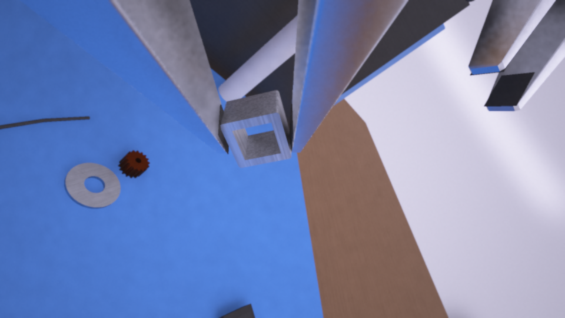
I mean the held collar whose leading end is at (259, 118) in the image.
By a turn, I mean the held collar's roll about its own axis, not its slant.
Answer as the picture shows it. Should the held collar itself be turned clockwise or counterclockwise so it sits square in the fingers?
Clockwise
